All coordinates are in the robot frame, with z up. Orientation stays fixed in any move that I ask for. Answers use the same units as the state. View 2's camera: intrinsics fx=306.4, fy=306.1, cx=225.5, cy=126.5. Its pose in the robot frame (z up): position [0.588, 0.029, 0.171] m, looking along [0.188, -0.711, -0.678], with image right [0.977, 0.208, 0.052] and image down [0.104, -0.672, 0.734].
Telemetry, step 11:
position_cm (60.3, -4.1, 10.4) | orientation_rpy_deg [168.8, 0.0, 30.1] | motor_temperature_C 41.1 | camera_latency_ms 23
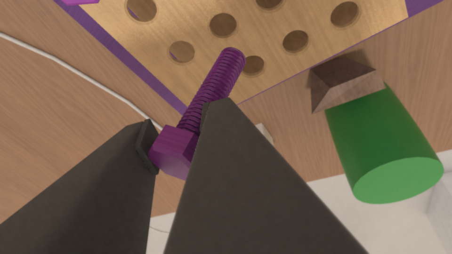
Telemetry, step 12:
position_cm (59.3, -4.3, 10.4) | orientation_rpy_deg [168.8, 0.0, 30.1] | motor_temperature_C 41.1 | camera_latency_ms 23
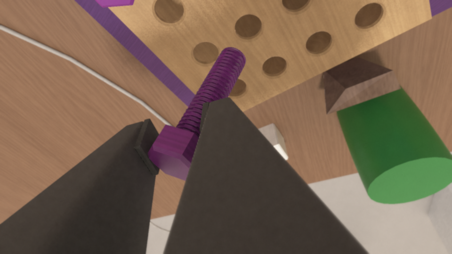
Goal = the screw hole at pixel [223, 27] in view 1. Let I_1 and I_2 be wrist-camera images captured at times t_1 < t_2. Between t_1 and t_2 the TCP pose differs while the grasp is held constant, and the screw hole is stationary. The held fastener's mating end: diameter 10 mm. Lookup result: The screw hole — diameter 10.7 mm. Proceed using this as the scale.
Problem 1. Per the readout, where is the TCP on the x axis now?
59.3 cm
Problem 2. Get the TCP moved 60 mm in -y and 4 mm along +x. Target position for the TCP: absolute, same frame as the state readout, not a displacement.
(59.7, -10.3, 10.4)
